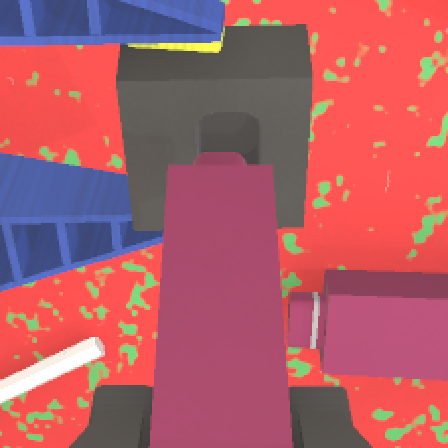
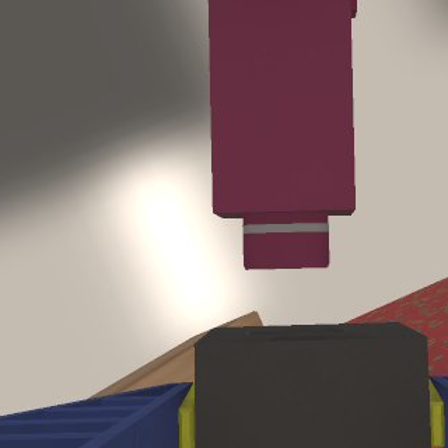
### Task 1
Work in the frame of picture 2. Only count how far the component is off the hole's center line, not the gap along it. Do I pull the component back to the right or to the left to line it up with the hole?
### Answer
right

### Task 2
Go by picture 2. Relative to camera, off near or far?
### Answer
Near
